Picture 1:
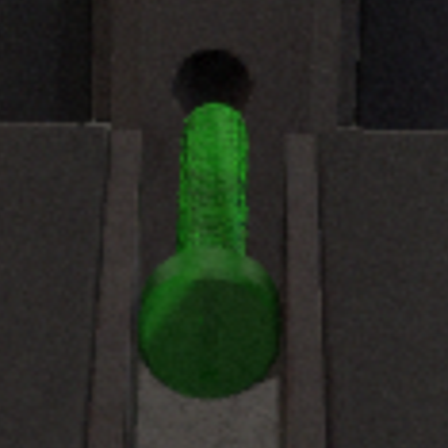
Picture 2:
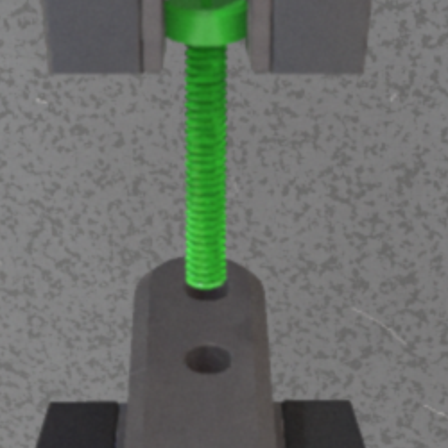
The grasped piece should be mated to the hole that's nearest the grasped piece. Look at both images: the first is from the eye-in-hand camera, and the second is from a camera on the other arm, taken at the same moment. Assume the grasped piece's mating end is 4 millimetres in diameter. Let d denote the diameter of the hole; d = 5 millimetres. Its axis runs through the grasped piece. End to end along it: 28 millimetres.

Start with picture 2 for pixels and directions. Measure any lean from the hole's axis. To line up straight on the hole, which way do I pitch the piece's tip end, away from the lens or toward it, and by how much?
Away from the lens, 6°

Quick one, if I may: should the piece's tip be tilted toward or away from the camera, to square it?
Away

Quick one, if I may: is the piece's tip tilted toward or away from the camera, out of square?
Toward
